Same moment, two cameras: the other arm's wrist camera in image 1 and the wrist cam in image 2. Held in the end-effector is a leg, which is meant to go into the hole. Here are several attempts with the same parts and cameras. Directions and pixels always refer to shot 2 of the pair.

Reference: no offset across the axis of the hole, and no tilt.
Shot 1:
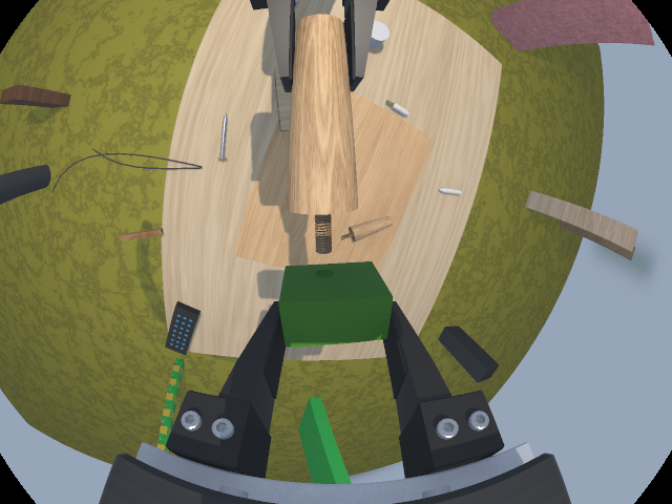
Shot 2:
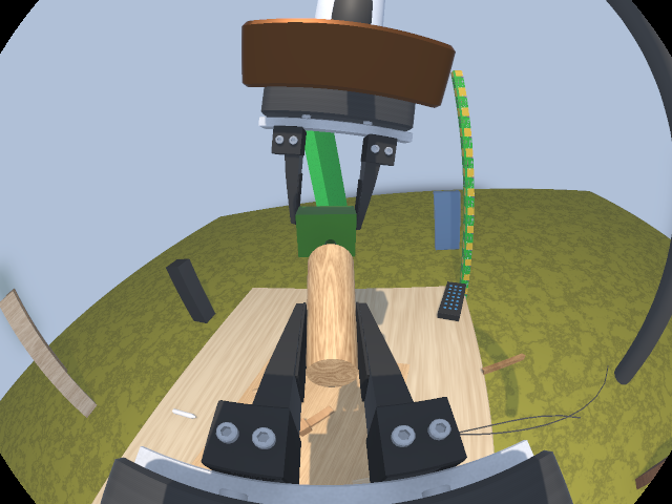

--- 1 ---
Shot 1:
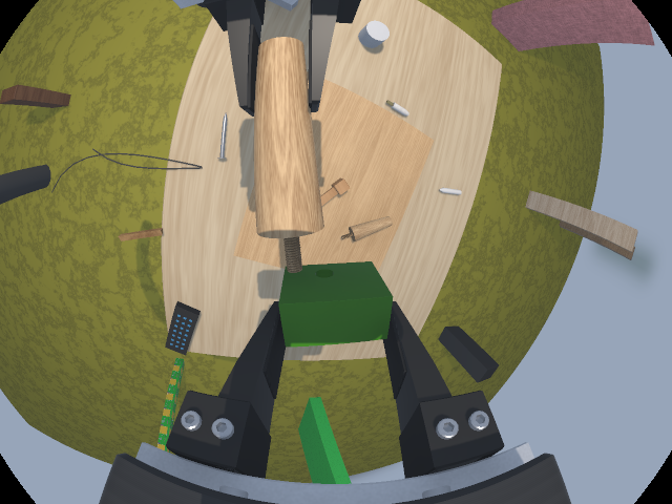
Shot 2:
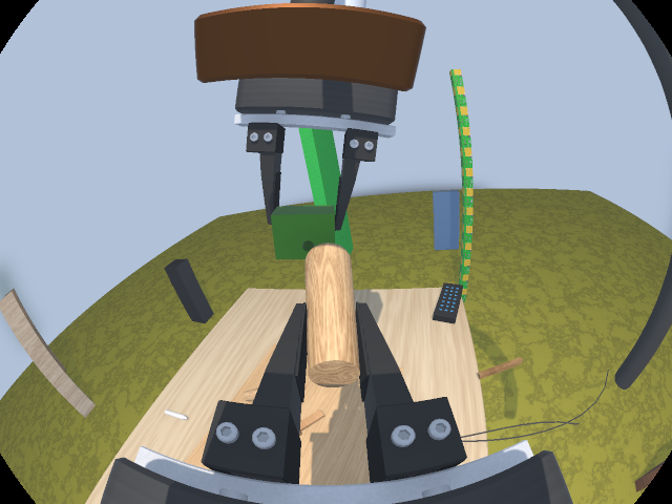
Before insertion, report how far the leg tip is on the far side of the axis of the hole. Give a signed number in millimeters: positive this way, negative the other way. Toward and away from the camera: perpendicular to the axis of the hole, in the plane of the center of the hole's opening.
0.2

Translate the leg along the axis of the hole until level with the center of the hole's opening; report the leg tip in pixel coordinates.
(327, 248)

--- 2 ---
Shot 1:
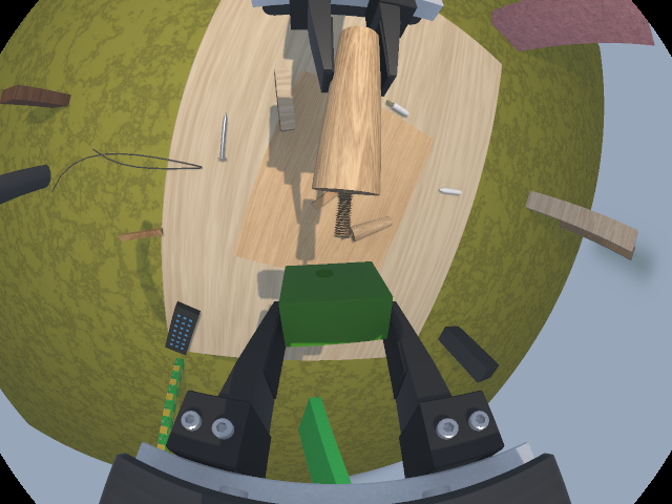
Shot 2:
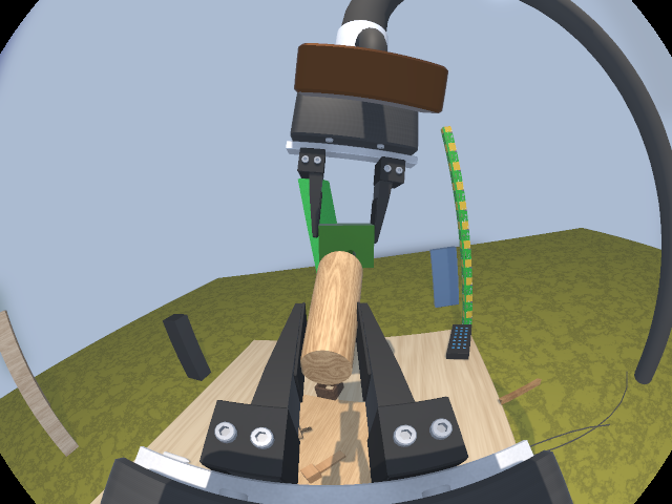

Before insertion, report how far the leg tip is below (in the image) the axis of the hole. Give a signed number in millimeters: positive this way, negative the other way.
0.2

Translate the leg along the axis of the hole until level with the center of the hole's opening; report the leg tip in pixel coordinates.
(340, 255)
